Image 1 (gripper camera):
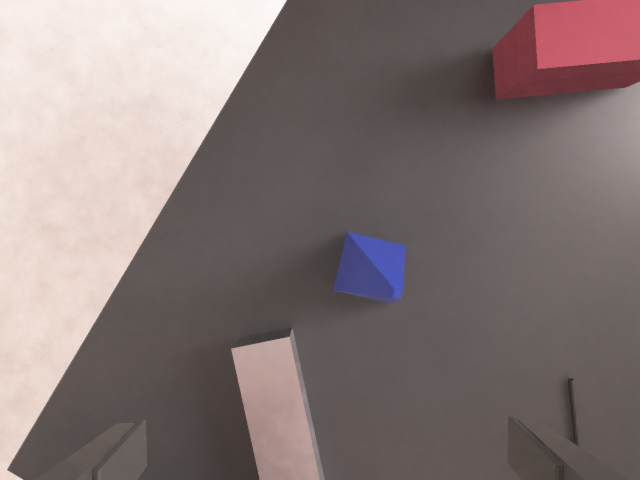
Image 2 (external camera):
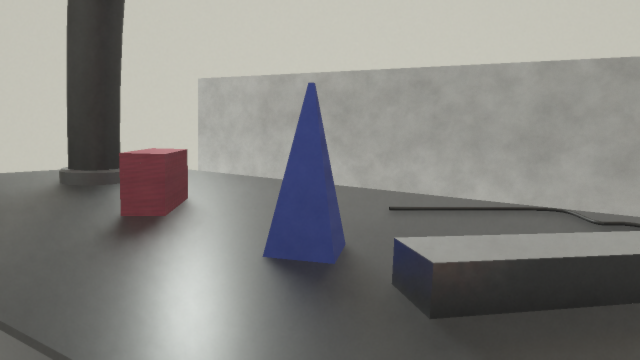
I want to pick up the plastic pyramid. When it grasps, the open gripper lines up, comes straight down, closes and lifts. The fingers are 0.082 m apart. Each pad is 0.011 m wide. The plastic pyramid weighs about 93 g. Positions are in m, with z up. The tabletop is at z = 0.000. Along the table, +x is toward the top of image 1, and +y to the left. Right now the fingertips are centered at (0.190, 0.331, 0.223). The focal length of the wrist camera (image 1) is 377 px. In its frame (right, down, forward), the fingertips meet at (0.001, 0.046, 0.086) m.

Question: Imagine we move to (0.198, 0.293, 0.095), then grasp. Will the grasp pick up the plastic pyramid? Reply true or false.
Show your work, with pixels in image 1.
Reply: Open fingertips: (319, 298) and (464, 296)
Their height above the table: 0.095 m
Way in: clear.
The fingers overlap it by 0.023 m from their tips.
Width at the pads: 0.013 m
Once gripped, the pads press on it about 15° from head-on.
Weight: about 93 g
Center of mass: (374, 272), 0.004 m horizontally from the middle of where it's gripped
The pads can hold that.
Answer: true
